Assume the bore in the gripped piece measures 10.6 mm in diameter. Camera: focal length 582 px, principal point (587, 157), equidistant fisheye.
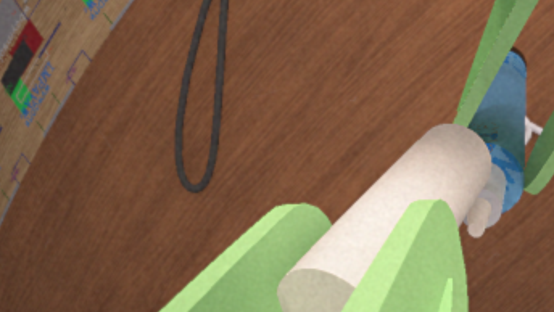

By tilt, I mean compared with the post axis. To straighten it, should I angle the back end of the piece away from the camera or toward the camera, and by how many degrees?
Toward the camera, 3 degrees
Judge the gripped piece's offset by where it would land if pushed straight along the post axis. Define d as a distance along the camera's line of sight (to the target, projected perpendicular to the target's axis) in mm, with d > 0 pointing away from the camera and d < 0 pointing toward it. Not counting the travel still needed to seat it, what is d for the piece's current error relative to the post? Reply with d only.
-12.3
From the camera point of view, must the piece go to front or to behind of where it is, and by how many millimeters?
To behind, 12.3 mm
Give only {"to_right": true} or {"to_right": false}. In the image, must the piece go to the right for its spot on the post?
{"to_right": true}
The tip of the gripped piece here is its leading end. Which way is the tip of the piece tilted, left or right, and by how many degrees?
Right, 11 degrees
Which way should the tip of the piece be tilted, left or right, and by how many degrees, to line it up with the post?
Left, 11 degrees
